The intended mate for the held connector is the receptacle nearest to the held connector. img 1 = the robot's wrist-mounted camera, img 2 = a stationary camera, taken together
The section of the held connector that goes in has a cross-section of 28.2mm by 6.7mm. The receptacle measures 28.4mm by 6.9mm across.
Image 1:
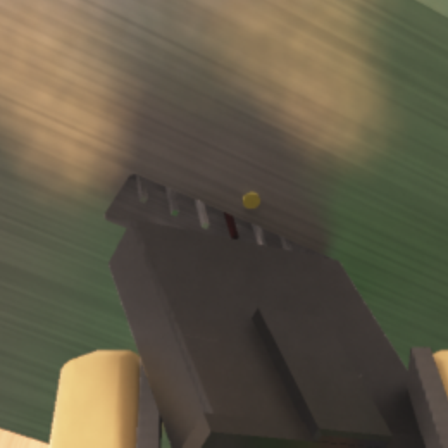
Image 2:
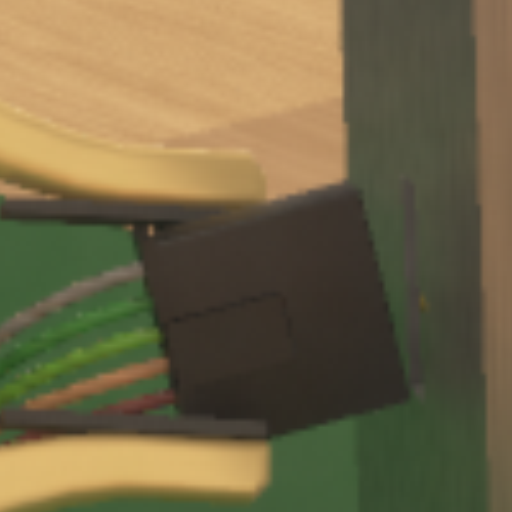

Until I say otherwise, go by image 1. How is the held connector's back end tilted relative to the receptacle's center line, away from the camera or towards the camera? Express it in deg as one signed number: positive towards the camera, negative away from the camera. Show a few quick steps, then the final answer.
Leading end at [228, 261]
20 mm back along its center line: [296, 399]
If it were straight, that would be at [264, 393]
The difference has a component of 17.0 px away from the camera
At about 7.58 px/mm, that's 17.0 / 7.58 = 2.2 mm
Its back end leans asin(2.2 / 20) = 6° that way, so its leading end points towards the camera
Answer: -6
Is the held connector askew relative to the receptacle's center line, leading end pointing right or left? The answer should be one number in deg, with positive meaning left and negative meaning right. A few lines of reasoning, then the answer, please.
Leading end at [228, 261]
20 mm back along its center line: [296, 399]
If it were straight, that would be at [264, 393]
The difference has a component of 29.7 px right
At about 10.4 px/mm, that's 29.7 / 10.4 = 2.9 mm
Its back end leans asin(2.9 / 20) = 8° that way, so its leading end points left
Answer: 8
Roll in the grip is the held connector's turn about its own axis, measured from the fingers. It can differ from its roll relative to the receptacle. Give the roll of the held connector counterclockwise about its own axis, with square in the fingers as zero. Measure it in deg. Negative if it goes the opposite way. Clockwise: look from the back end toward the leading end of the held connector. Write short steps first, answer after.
Across its leading end, its midline runs from [215, 284] to [241, 239]
Square in the fingers, that would run from [227, 283] to [229, 239]
So it's rolled about 27° clockwise
Answer: -27
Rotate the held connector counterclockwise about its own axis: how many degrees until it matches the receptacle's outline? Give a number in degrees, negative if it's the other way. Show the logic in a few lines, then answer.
Across its leading end, its midline runs from [215, 284] to [241, 239]
Matched to the receptacle, that would run from [213, 283] to [243, 239]
So it's rolled about 5° counterclockwise
Answer: -5
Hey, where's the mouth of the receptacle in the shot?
[222, 239]
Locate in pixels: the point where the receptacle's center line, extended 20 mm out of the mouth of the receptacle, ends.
[255, 363]
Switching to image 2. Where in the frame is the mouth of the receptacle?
[412, 287]
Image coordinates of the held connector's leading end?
[380, 289]
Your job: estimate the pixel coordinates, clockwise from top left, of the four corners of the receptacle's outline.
[402, 171], [415, 187], [422, 403], [409, 384]
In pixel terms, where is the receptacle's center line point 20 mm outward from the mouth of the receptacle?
[255, 300]
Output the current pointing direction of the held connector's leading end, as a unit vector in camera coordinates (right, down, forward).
[0.97, -0.26, 0.02]
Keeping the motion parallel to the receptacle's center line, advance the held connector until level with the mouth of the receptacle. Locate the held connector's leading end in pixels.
[412, 287]
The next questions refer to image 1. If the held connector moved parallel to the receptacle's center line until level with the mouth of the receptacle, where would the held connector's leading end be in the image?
[222, 239]
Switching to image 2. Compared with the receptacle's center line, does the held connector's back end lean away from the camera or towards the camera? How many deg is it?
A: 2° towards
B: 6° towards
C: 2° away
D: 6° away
C
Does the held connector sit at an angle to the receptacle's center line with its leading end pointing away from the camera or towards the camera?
towards
